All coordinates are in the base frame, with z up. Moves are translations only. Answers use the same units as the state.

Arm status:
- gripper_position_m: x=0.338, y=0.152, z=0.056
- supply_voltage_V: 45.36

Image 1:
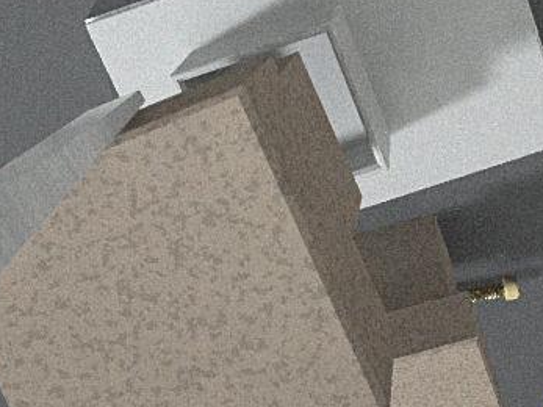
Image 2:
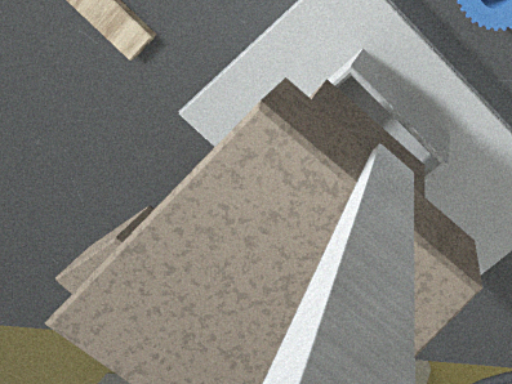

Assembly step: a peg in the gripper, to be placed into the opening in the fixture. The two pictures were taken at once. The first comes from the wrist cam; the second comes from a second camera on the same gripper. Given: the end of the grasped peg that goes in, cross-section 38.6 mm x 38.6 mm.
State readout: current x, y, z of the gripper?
x=0.338, y=0.152, z=0.056

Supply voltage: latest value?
45.36 V

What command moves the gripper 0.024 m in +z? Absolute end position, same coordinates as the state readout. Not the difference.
x=0.338, y=0.152, z=0.080
